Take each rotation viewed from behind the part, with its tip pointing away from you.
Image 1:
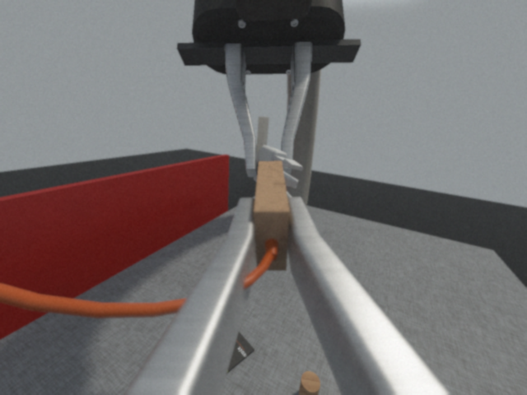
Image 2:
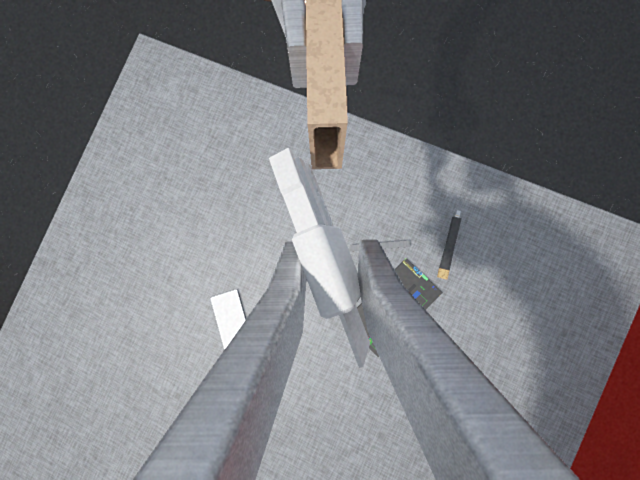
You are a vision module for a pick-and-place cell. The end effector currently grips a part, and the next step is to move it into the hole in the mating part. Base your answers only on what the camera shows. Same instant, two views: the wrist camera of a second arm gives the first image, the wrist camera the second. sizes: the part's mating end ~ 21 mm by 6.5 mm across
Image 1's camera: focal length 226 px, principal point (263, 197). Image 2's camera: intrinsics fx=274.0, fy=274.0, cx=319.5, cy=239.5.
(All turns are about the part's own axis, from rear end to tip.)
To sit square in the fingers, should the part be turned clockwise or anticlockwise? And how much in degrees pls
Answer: Clockwise, 17 deg
